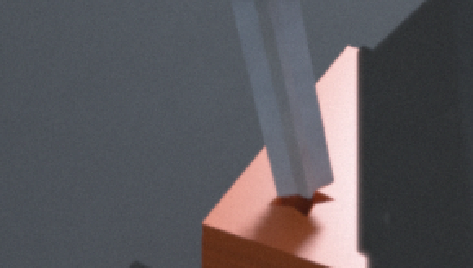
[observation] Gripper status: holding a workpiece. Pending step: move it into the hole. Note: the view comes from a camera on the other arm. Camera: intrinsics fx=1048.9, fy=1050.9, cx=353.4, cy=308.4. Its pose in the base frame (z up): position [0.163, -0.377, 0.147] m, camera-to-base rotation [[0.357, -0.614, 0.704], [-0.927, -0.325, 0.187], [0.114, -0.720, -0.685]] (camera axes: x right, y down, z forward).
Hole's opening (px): (299, 195)
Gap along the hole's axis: 2.8 mm

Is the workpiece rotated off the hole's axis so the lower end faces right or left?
Right

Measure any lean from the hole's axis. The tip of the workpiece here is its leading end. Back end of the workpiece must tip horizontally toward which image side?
Right

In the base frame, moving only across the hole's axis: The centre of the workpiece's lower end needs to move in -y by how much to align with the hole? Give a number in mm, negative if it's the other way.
-1.2

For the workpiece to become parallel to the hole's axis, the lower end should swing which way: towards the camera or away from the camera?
Away

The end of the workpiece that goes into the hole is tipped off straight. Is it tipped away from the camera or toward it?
toward

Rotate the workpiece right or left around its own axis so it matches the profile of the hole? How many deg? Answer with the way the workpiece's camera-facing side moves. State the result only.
2 degrees right
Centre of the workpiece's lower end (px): (305, 188)

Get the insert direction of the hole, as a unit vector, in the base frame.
[0.00, 0.00, -1.00]

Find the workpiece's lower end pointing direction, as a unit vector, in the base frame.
[-0.02, -0.30, -0.95]

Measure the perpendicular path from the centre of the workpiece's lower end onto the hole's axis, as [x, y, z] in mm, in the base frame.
[1.1, 1.2, 0.0]
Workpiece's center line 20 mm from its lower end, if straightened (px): (315, 90)
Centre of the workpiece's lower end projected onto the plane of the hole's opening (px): (303, 200)
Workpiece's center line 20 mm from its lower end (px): (282, 83)
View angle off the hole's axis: 52 degrees

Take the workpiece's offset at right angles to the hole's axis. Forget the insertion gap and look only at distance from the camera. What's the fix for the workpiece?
Move it away from the camera.

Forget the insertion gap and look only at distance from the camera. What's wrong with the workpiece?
Too close to the camera.
